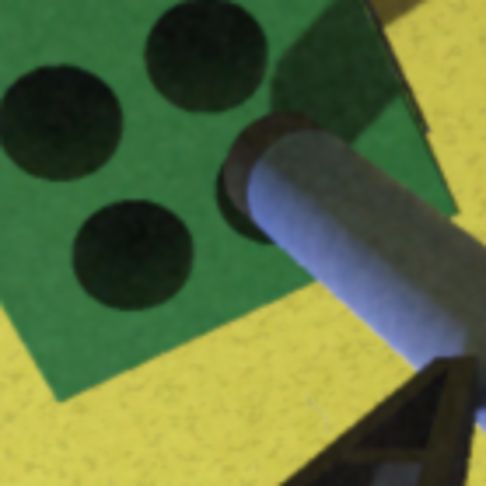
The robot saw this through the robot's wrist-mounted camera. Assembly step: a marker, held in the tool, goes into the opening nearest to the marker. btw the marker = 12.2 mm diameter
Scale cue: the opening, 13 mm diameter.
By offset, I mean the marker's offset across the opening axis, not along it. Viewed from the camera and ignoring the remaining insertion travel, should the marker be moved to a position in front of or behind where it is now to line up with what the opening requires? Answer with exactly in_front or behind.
behind
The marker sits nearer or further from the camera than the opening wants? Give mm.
Nearer, 3.9 mm.
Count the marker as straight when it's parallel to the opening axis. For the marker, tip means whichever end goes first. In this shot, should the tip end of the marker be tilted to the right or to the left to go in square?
It should be tilted to the right.
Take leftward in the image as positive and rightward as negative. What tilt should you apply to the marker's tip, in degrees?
-16°
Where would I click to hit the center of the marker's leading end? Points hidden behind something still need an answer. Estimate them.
(276, 163)
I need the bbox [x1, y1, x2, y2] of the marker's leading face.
[230, 117, 321, 208]
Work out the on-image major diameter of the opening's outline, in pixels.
121
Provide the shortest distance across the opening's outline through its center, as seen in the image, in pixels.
111
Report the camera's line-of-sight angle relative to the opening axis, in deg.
20
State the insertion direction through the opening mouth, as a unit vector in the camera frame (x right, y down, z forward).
[-0.24, -0.28, 0.93]
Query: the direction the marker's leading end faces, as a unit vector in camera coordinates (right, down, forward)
[-0.50, -0.25, 0.83]
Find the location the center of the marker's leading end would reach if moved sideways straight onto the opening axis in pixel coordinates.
(277, 198)
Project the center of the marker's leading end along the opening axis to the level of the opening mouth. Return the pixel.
(274, 154)
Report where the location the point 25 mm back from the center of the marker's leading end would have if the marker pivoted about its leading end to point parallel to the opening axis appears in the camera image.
(292, 247)
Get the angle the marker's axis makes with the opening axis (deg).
17
